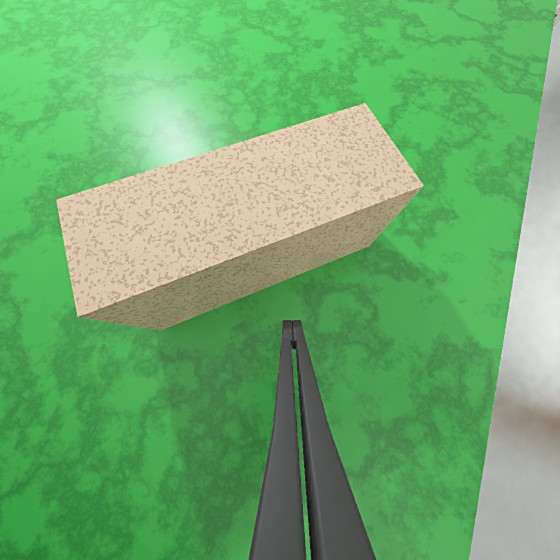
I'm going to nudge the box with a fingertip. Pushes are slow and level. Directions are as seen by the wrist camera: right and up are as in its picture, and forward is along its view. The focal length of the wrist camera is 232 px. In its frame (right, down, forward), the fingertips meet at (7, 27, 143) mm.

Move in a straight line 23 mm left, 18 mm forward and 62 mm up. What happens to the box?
It slides along with almost no turn.

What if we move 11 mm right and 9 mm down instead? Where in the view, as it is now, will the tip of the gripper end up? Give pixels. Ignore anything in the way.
(309, 339)

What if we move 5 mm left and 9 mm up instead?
(284, 309)

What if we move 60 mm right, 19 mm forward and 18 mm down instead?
(376, 345)

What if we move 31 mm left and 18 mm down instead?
(241, 354)

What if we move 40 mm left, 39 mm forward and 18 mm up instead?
(238, 291)
